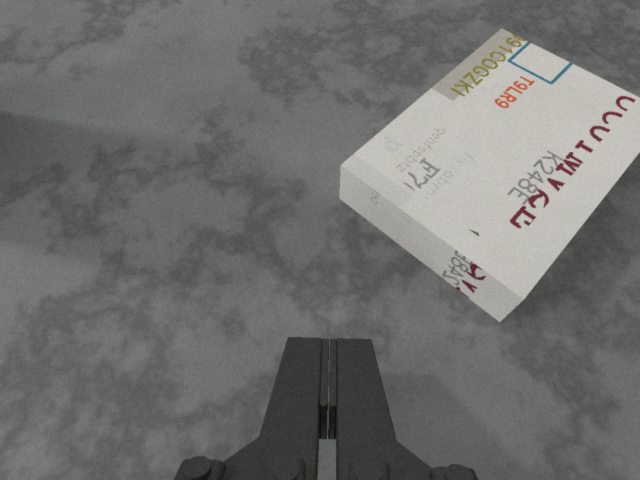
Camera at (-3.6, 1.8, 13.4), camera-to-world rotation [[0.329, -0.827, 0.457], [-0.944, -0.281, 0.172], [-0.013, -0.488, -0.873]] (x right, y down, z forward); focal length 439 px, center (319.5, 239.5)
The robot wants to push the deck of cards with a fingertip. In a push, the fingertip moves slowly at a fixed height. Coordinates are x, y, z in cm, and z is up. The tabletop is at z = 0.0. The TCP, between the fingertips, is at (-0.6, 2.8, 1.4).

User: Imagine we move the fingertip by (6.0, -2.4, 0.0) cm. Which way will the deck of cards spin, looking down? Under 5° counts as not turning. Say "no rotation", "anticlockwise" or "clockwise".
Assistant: no rotation
